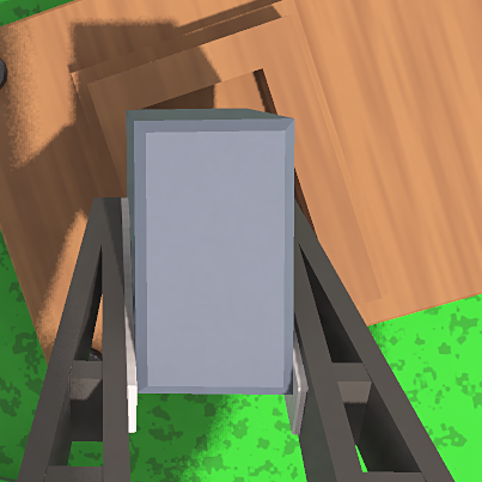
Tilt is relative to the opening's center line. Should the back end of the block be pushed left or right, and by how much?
Left, 2.4°
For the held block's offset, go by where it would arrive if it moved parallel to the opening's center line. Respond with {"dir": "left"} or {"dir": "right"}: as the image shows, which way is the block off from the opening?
{"dir": "left"}
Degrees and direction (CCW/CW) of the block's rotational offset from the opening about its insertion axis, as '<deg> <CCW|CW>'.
17.8 CW
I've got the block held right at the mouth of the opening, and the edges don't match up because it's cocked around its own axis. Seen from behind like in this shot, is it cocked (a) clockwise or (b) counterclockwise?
a
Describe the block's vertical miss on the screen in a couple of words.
Too far down
